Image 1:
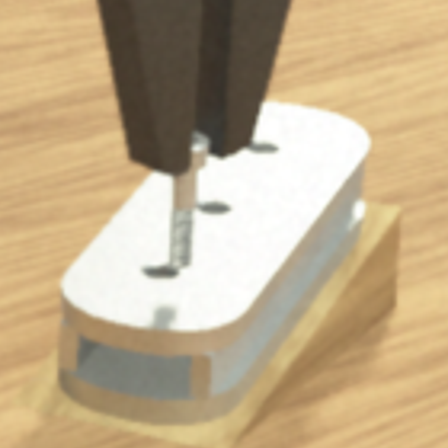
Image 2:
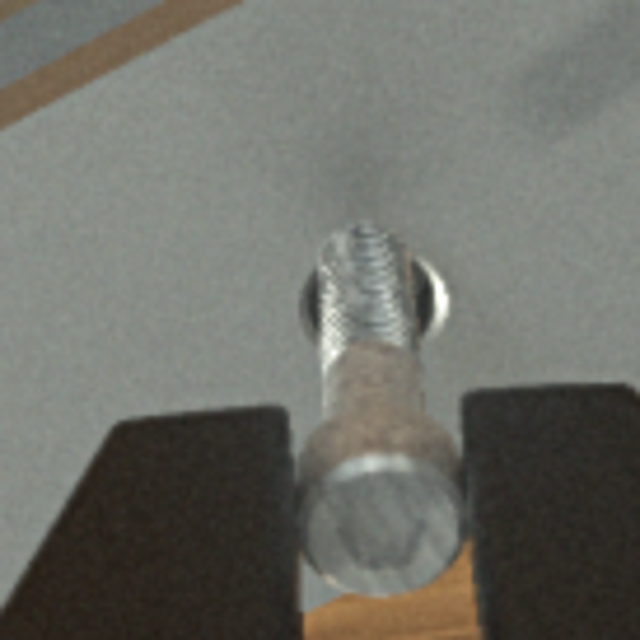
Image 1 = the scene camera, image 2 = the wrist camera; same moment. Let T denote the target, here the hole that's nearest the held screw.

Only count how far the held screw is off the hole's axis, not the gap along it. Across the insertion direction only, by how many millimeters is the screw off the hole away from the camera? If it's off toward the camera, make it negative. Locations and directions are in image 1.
-2.4 mm

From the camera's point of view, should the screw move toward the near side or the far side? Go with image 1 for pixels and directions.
Toward the far side.

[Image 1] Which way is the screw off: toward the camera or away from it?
Toward the camera, 2.4 mm.

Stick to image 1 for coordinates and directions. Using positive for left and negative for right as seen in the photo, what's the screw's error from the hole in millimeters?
-2.9 mm
